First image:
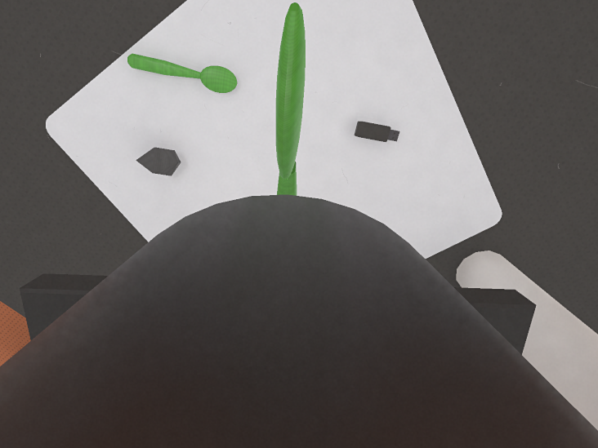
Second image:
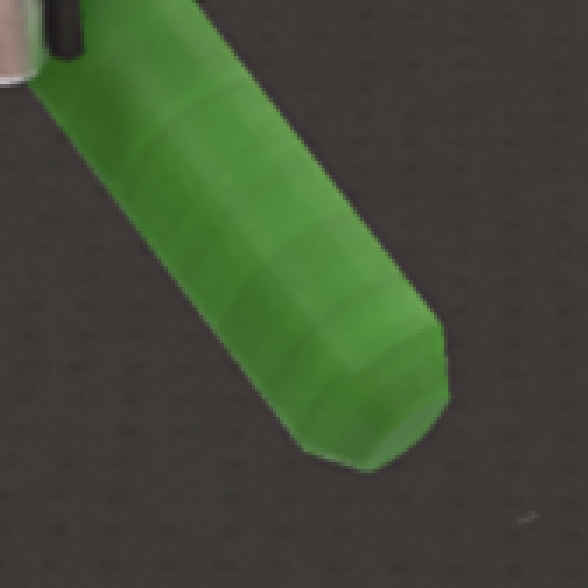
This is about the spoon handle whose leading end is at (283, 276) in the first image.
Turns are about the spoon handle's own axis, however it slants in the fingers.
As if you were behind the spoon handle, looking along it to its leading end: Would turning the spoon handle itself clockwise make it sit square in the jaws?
No
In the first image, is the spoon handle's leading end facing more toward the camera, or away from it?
Away
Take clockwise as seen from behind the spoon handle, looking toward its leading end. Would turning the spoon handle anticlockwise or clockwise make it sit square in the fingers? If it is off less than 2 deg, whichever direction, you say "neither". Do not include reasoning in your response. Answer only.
Anticlockwise
